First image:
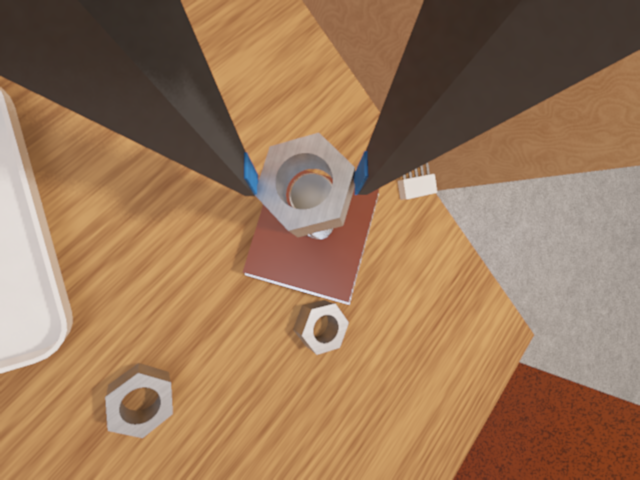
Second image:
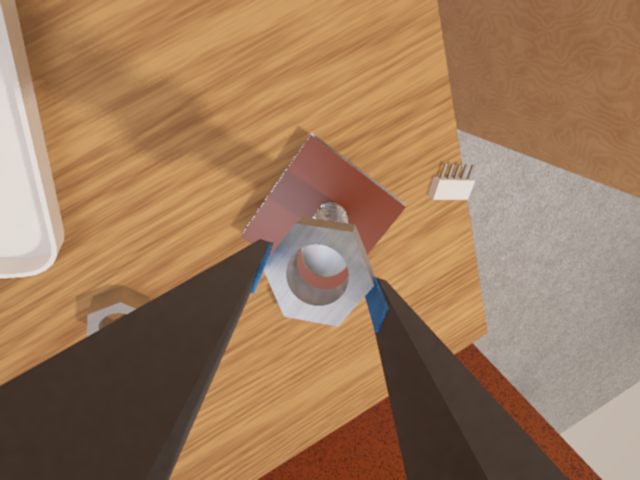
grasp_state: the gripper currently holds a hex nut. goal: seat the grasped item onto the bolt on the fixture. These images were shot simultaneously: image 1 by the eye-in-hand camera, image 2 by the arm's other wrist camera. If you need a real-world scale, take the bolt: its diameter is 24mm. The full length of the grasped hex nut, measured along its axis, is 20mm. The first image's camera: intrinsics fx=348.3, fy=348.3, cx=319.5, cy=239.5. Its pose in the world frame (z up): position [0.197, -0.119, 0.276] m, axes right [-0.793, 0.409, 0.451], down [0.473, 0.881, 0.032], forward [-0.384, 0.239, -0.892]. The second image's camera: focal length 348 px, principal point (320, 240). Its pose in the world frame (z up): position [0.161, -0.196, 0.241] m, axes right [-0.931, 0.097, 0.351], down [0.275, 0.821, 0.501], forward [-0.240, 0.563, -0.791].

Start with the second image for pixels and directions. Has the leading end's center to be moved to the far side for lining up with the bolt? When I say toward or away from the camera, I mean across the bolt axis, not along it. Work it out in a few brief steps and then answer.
The second image: leading end at (324, 262), bolt at (325, 254)
The first image: leading end at (311, 193), bolt at (311, 194)
Let g be the gap along the axis, d the offset away from the second image's camera, and s the offset to the right in the second image
s ≈ -0.2 mm
In the second image it looks 3.7 mm out along the axis: 0.29 g + 0.96 d = 3.7
In the first image it looks 0.6 mm out along the axis: 0.25 g - 0.97 d + 0.01 s = 0.6
Solving: g = 8.0 mm, d = 1.4 mm
=> no

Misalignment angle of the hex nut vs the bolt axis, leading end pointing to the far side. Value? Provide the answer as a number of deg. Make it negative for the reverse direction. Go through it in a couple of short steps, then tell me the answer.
Leading end at (324, 262)
20 mm back along its center line: (317, 275)
If it were straight, that would be at (321, 278)
The difference has a component of 2.0 px to the near side
At about 2.41 px/mm, that's 2.0 / 2.41 = 0.8 mm
Its tail end leans asin(0.8 / 20) = 2° that way, so its leading end points to the far side
=> 2

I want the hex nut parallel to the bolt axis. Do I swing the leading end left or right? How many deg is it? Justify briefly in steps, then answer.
Leading end at (324, 262)
20 mm back along its center line: (317, 275)
If it were straight, that would be at (321, 278)
The difference has a component of 4.9 px left
At about 2.56 px/mm, that's 4.9 / 2.56 = 1.9 mm
Its tail end leans asin(1.9 / 20) = 5° that way, so its leading end points right
=> 5 deg left
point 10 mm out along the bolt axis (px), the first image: (310, 189)
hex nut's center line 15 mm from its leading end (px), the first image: (305, 184)
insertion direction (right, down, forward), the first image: [0.03, 0.12, 0.99]
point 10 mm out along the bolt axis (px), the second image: (324, 260)
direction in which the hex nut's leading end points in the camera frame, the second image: [0.14, -0.19, 0.97]
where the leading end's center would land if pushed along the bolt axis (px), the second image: (324, 257)
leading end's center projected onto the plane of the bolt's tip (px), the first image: (312, 197)
